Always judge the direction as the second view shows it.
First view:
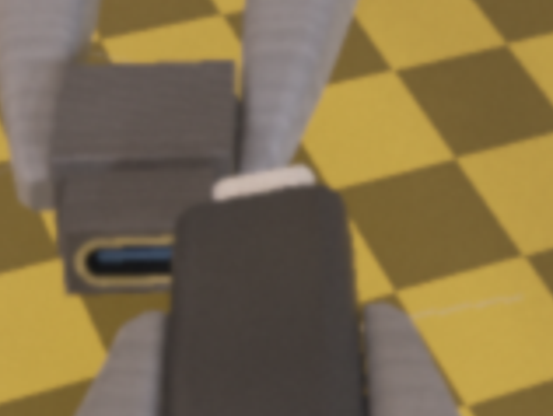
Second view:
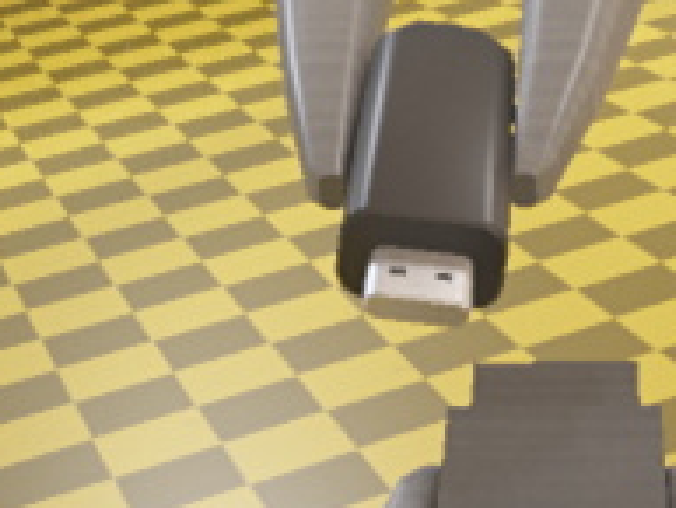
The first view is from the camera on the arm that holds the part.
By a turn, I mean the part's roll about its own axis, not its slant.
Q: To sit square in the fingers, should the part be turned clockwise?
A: No
